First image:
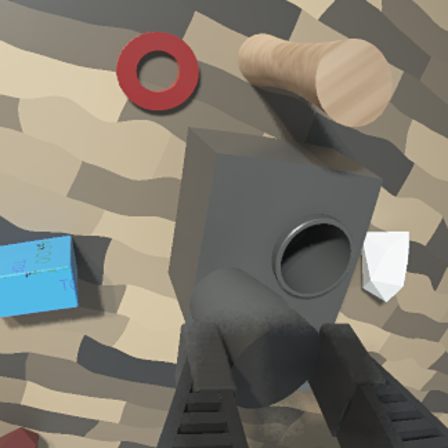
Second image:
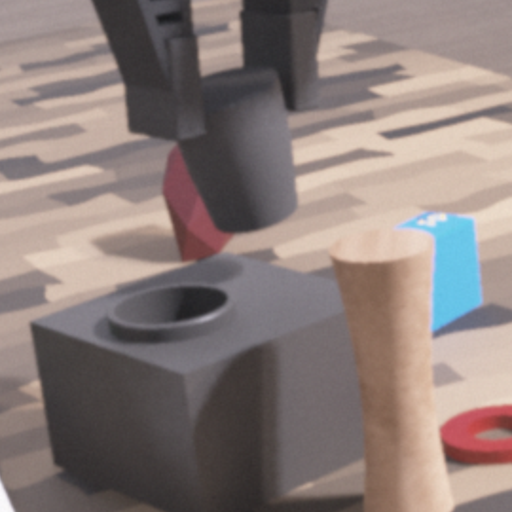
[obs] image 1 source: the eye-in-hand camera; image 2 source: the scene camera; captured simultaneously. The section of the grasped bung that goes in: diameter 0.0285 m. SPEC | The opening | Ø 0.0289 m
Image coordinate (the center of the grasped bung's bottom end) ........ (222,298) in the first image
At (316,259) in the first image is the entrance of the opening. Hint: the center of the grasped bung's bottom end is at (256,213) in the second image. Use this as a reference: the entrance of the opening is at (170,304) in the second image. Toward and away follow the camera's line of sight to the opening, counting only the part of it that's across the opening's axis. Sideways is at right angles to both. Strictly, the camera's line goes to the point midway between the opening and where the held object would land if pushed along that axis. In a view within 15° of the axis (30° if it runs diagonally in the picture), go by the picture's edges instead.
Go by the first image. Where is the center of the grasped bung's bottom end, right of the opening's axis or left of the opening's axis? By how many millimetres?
34.5 mm left
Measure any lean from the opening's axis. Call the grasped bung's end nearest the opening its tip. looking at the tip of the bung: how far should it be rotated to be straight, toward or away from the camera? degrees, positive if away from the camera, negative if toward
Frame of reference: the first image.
+7°
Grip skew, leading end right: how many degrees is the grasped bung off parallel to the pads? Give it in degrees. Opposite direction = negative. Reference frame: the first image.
-14
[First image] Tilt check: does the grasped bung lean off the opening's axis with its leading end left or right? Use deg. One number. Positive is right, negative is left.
-7
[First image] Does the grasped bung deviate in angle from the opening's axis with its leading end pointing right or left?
left
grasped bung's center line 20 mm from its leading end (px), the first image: (250,334)
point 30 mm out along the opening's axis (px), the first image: (356,306)
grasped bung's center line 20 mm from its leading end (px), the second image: (236,144)
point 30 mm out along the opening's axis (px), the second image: (154,189)
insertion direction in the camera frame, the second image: [0.10, 0.93, 0.36]
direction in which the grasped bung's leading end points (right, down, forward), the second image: [0.23, 0.86, 0.46]
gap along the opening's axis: 11.6 mm
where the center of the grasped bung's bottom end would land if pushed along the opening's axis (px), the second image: (261,255)
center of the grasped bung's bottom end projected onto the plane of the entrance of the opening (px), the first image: (213,279)
